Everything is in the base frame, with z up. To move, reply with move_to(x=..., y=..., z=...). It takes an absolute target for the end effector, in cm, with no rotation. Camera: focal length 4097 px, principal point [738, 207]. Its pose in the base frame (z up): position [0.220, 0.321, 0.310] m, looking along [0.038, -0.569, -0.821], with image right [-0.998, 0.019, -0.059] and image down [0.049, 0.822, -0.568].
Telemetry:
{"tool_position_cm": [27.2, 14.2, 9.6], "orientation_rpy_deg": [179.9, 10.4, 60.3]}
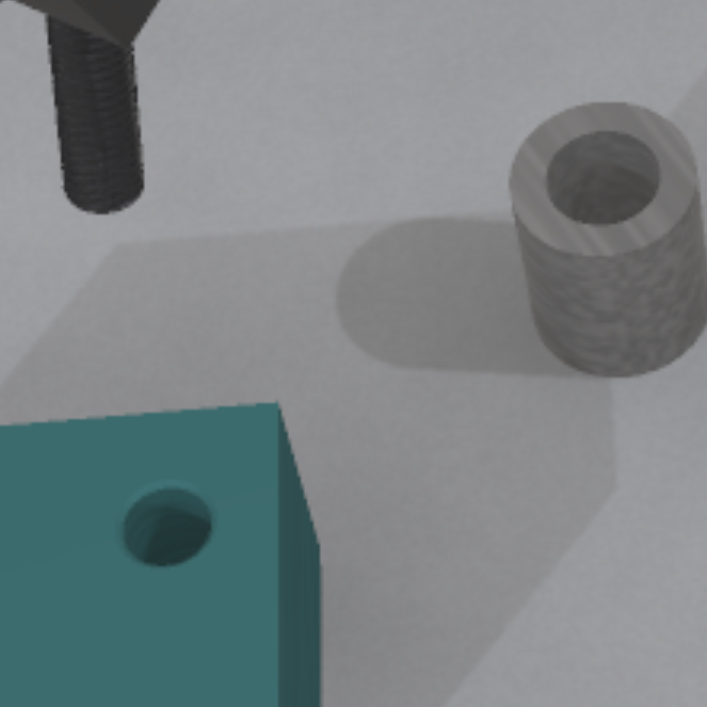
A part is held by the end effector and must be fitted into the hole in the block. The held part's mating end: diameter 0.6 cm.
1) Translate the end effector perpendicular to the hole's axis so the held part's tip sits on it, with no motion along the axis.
move_to(x=27.5, y=14.5, z=9.6)
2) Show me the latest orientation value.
[179.9, 10.4, 60.3]
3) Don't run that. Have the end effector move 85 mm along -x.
move_to(x=18.7, y=14.2, z=9.6)
